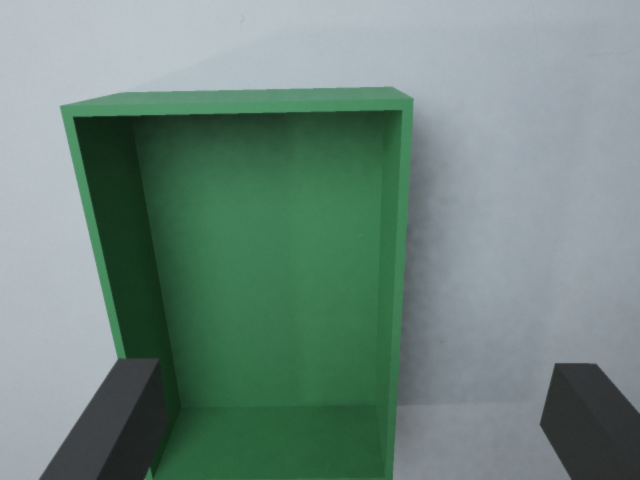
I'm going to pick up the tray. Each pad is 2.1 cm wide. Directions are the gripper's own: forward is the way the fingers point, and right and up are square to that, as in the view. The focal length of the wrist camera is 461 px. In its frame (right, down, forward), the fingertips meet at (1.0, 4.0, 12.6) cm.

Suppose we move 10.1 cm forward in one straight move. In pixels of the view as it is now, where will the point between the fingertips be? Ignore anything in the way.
(341, 243)

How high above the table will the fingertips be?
3.3 cm

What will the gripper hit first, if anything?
Nothing
